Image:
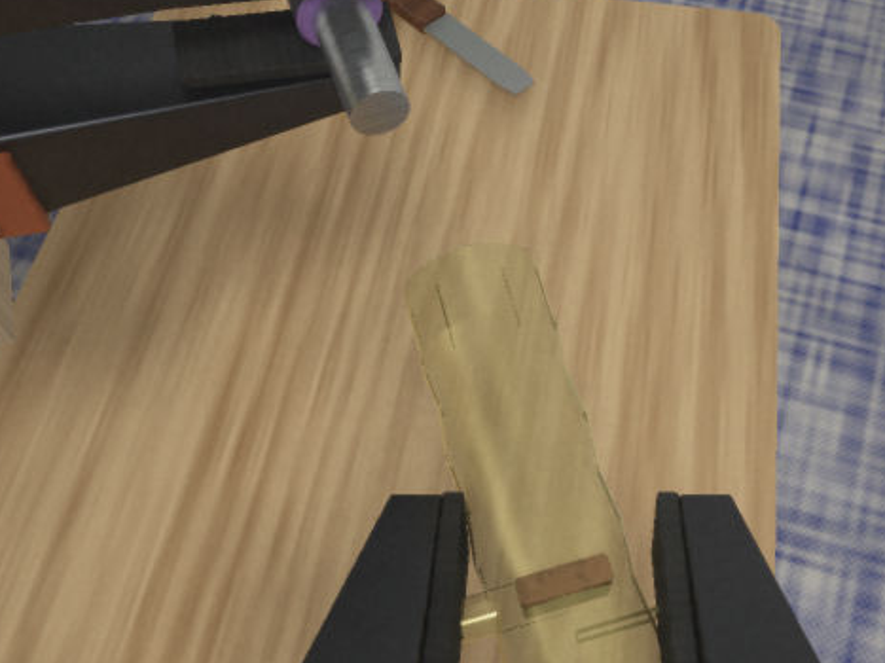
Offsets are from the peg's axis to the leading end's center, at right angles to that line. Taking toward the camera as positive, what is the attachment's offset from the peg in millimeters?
-2.3 mm
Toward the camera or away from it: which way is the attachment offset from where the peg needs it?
Away
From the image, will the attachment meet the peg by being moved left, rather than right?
Yes
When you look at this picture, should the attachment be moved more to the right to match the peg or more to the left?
left
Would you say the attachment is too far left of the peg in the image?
No
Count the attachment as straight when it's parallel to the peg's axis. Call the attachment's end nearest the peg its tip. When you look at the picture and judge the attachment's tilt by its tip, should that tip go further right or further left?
The tip should go further left.
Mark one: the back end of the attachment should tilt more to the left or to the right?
right
